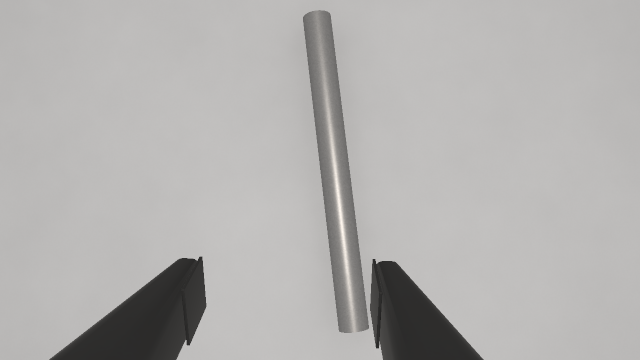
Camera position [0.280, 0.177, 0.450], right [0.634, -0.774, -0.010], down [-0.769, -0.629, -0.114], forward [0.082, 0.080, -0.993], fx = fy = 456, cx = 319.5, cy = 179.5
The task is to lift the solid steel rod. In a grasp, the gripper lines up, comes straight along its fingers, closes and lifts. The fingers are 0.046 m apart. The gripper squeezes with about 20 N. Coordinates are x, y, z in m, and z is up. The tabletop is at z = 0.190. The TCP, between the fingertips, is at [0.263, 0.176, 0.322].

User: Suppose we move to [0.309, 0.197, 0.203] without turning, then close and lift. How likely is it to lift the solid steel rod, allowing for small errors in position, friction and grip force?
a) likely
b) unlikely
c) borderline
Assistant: c

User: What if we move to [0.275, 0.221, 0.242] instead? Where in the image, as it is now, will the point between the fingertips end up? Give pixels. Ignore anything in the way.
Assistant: [244, 178]

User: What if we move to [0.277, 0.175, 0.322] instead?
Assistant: [322, 245]
